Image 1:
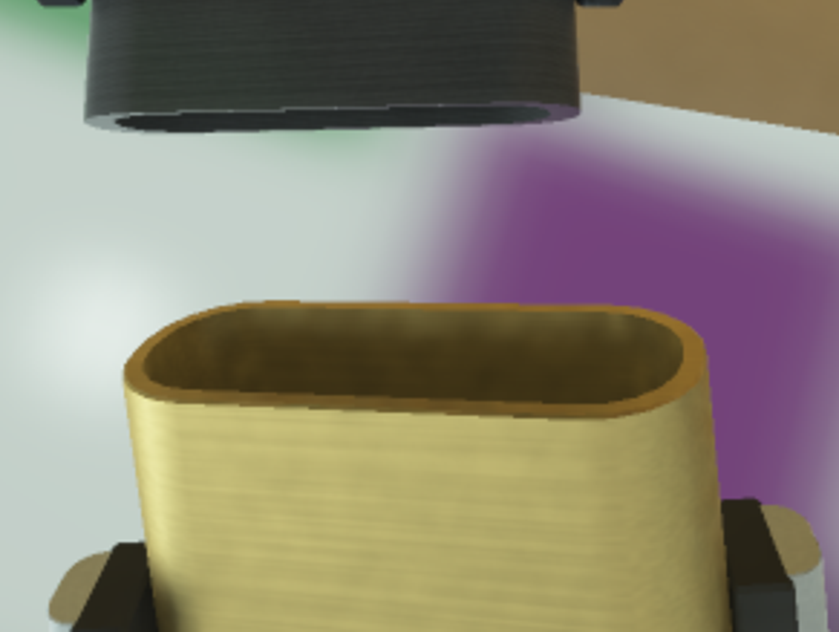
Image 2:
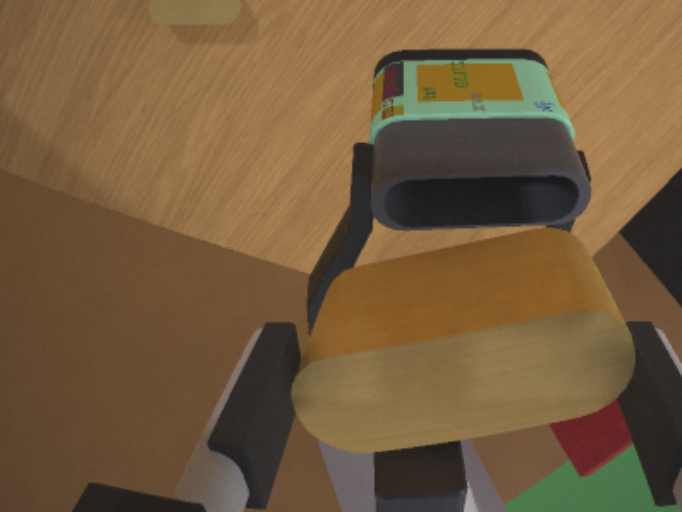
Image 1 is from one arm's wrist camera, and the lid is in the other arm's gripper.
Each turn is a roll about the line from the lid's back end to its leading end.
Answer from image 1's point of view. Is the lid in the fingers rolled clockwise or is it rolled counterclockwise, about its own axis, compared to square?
clockwise

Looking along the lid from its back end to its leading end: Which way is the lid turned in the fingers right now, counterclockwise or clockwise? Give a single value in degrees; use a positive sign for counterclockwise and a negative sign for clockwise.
13

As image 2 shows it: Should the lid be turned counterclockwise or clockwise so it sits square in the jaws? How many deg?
clockwise, 13°
